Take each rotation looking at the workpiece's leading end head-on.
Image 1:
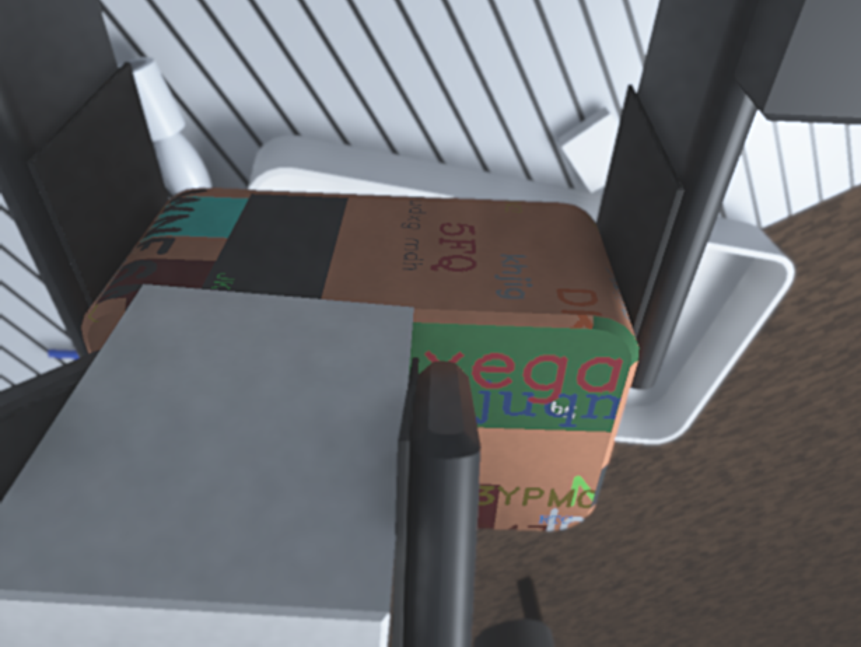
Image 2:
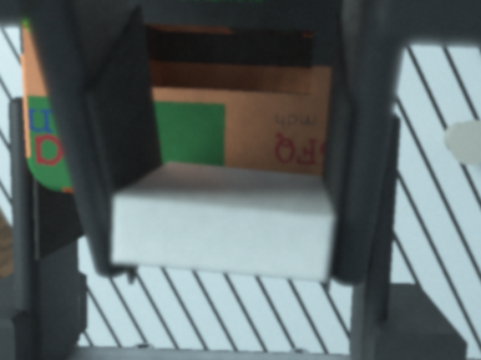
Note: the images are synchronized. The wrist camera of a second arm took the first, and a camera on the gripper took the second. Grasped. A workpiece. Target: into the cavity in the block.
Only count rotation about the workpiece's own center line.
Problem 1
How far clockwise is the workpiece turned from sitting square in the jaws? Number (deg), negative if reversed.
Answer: -3

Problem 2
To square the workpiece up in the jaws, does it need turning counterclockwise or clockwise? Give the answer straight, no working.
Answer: Clockwise
